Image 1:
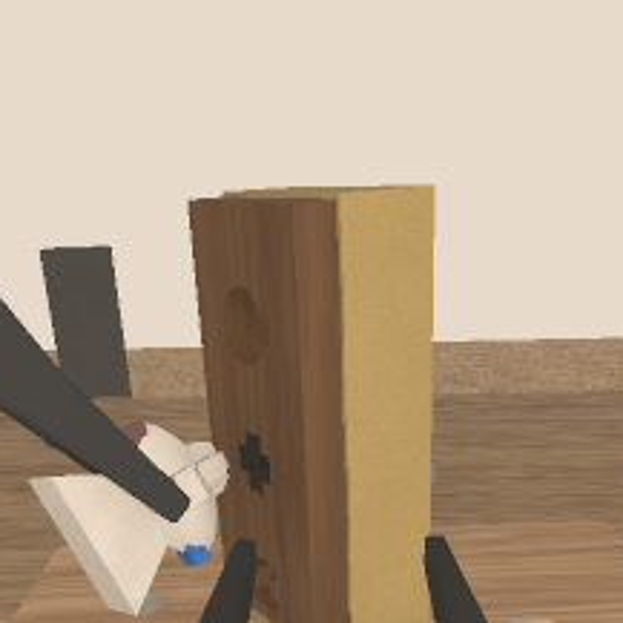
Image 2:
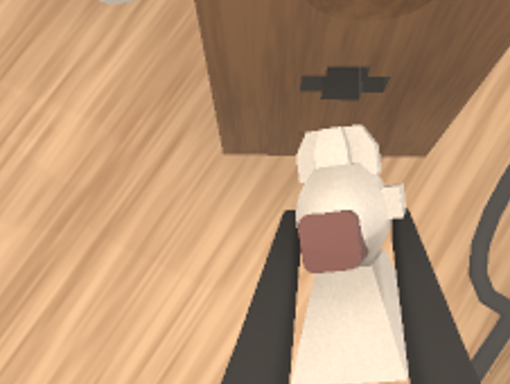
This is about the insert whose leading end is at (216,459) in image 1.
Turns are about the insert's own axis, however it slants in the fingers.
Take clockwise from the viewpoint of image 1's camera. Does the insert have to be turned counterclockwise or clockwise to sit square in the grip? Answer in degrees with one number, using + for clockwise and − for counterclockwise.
10
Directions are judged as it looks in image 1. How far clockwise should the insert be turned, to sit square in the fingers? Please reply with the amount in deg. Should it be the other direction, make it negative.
10
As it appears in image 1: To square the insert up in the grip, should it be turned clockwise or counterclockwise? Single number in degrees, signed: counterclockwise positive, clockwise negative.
-10
